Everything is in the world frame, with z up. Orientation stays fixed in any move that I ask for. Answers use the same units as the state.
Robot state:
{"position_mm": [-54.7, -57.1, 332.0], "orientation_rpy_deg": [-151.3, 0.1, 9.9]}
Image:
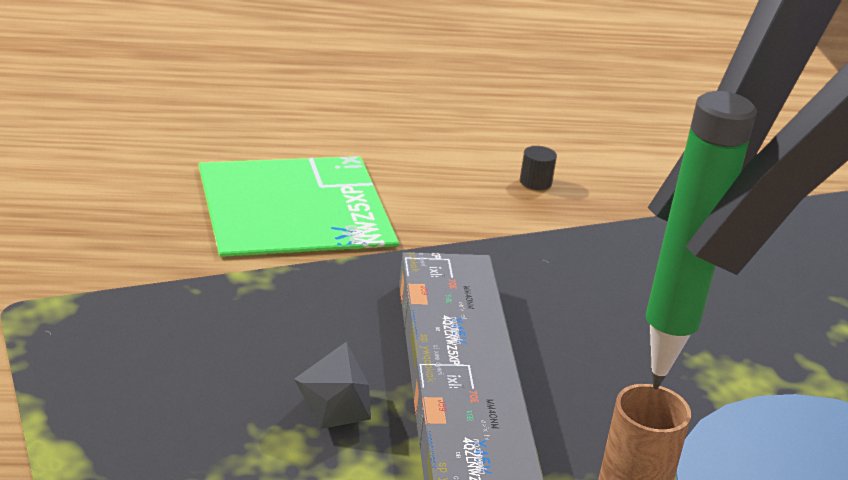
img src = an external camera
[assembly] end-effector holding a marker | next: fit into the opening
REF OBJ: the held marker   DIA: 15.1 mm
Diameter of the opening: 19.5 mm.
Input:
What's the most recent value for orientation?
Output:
[-151.3, 0.1, 9.9]
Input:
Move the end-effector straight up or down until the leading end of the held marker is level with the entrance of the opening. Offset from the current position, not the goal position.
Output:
[0.0, 0.0, -7.0]
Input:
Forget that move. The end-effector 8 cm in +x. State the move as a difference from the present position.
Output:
[80.0, 0.0, 0.0]
